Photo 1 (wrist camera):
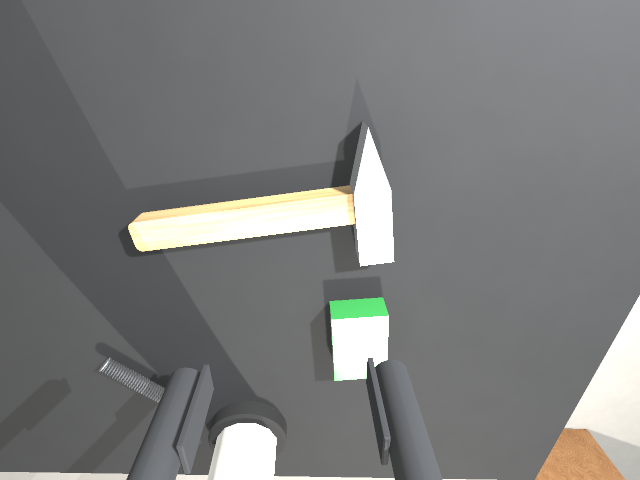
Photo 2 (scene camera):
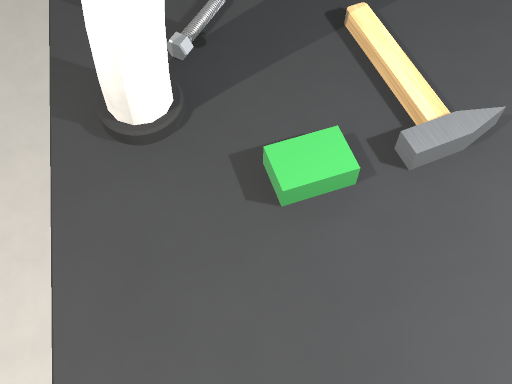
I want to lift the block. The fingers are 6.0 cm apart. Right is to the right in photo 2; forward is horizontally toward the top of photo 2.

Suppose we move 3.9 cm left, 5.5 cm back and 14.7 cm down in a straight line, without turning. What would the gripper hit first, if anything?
Nothing
